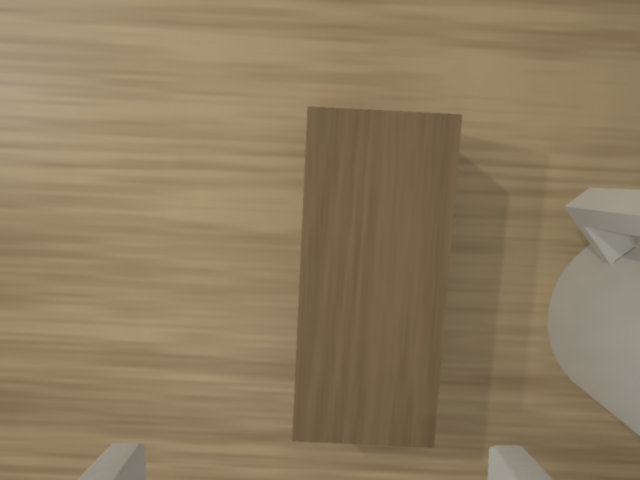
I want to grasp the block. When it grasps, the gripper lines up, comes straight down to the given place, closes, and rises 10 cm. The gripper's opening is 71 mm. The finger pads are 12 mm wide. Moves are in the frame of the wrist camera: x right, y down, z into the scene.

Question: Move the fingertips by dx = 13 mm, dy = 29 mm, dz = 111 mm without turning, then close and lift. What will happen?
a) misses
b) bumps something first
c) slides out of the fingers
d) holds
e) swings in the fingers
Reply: c
